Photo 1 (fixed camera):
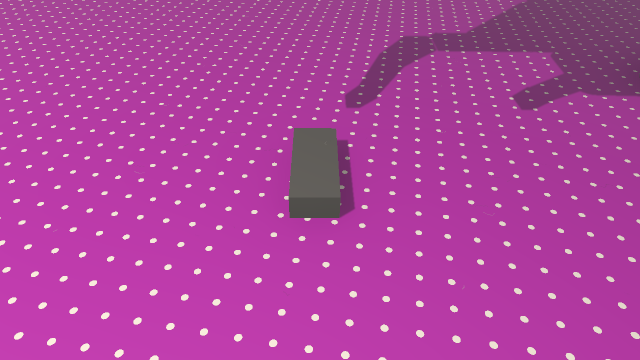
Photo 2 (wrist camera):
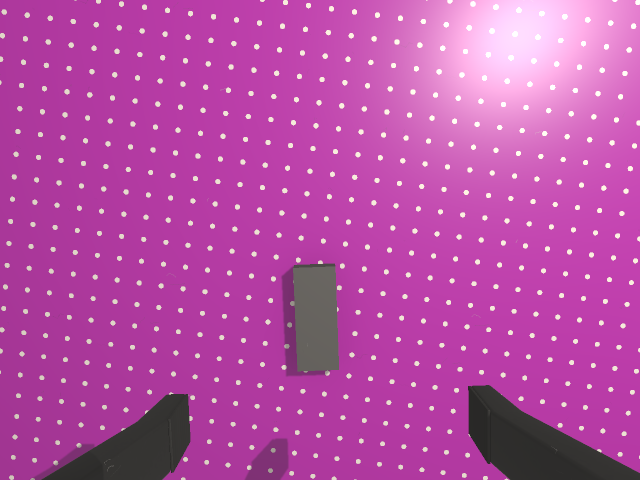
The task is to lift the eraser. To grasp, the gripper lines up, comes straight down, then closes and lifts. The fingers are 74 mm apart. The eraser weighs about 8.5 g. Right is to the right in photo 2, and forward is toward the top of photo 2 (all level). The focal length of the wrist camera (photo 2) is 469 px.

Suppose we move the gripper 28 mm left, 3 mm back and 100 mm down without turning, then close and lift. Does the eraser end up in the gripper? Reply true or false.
true
